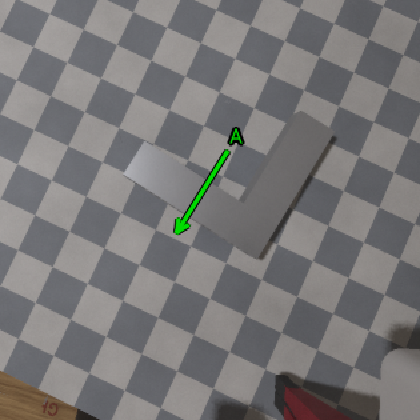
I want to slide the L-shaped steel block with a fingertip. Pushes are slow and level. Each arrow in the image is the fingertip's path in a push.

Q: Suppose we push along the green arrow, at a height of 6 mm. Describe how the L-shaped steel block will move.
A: It slides, and turns counterclockwise by about 25° (seen from above).
